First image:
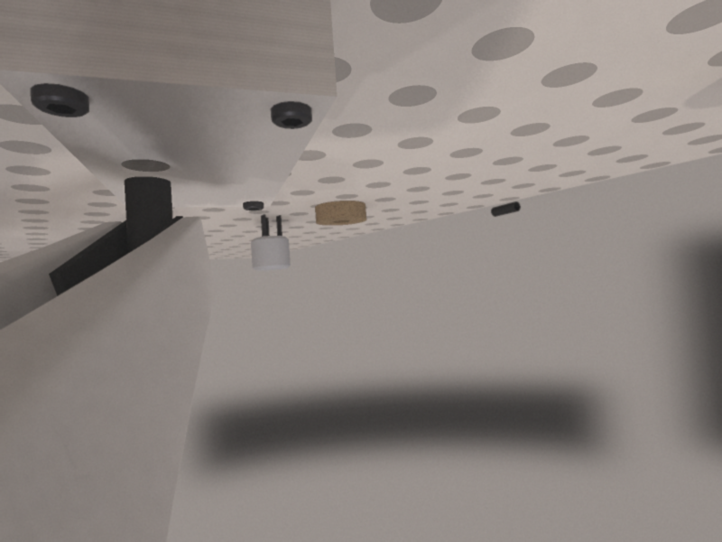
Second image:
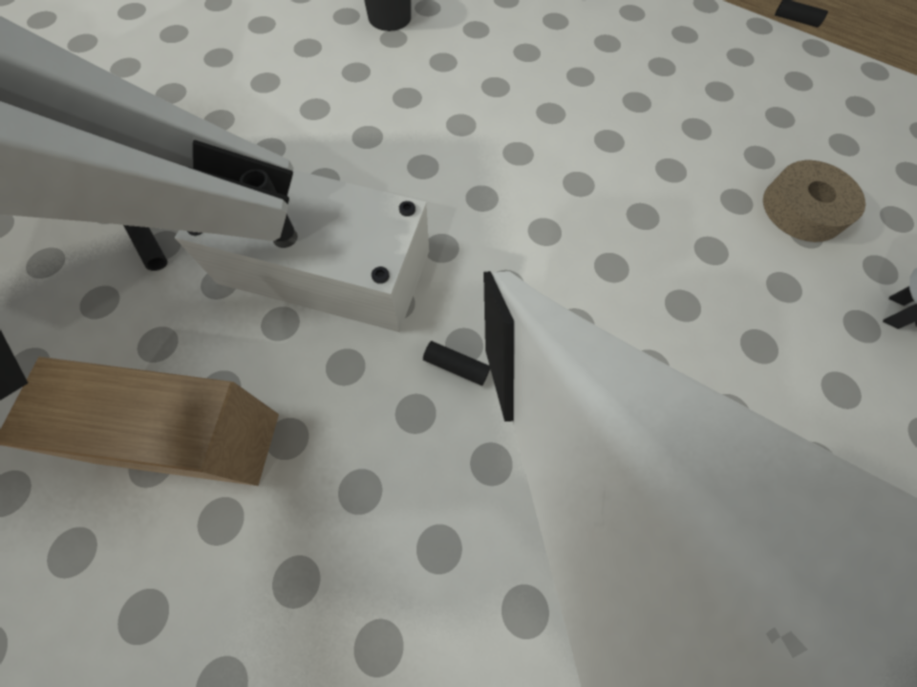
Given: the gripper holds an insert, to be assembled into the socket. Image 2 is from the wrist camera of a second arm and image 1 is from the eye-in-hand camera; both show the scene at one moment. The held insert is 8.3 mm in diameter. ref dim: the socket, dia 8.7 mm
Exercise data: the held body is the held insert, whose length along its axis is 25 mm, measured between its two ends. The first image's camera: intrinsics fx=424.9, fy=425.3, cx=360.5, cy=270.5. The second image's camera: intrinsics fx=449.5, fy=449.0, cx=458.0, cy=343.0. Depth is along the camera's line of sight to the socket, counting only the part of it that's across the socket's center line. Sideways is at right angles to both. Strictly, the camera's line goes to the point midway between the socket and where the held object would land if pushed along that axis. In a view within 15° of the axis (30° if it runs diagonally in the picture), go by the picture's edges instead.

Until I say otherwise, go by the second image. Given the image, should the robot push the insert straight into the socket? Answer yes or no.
Yes. It's lined up and straight, so slide it straight in.
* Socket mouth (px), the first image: [146, 165]
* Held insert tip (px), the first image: [148, 181]
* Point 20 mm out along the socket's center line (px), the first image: [151, 266]
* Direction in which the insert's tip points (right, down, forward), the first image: [-0.07, -1.00, 0.03]
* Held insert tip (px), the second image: [282, 231]
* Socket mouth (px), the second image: [285, 237]
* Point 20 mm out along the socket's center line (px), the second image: [263, 198]
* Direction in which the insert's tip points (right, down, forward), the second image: [-0.03, 0.39, 0.92]
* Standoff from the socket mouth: 3 mm
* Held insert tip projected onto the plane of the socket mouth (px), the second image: [285, 237]
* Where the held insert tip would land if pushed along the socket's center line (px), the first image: [147, 165]
